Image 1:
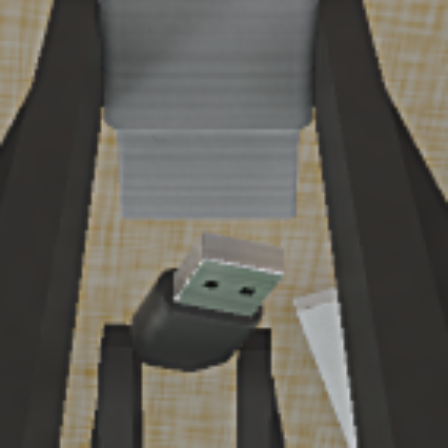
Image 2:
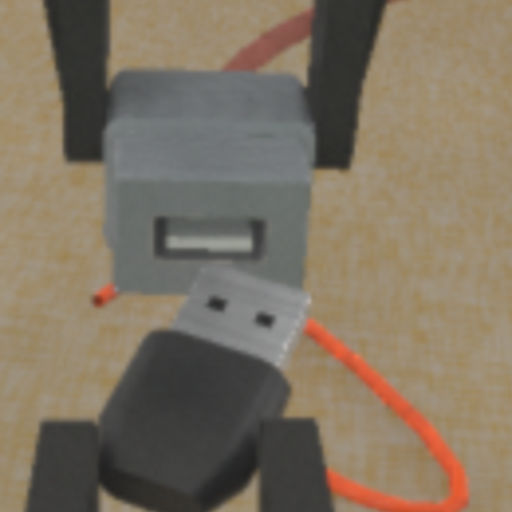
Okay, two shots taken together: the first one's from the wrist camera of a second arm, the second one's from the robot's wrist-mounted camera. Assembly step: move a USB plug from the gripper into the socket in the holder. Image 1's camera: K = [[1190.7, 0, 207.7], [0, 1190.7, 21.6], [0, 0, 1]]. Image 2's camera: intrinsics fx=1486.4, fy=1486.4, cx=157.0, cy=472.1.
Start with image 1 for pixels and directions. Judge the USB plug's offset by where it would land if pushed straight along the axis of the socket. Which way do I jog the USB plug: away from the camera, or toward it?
toward

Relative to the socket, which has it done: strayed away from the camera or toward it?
away

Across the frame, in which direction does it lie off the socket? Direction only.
right

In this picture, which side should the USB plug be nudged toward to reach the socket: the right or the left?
It should be nudged toward the left.

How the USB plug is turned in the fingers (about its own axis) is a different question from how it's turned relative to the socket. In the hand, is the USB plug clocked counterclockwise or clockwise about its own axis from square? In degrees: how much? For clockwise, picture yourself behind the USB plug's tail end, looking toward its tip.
clockwise, 3 degrees

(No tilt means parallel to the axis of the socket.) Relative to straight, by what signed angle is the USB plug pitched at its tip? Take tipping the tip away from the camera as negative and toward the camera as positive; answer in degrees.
+19°

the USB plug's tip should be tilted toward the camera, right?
no

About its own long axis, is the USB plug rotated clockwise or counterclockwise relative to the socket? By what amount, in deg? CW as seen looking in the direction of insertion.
clockwise, 5 degrees

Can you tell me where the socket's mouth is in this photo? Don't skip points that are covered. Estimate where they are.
(208, 188)

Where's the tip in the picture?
(244, 252)

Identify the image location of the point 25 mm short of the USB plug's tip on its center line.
(180, 339)

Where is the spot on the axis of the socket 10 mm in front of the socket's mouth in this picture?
(208, 250)

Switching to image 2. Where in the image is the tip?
(257, 291)

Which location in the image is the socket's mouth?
(209, 239)

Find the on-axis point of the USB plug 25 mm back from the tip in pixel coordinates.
(169, 460)

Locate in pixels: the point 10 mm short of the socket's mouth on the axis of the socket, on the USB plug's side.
(211, 278)

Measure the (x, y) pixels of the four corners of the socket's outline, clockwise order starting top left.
(154, 216), (267, 219), (264, 261), (153, 258)

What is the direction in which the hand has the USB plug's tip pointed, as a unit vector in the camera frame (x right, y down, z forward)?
[0.38, -0.73, 0.57]

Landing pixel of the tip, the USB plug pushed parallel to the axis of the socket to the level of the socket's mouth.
(253, 247)

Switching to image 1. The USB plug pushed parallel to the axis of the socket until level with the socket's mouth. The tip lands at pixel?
(245, 184)
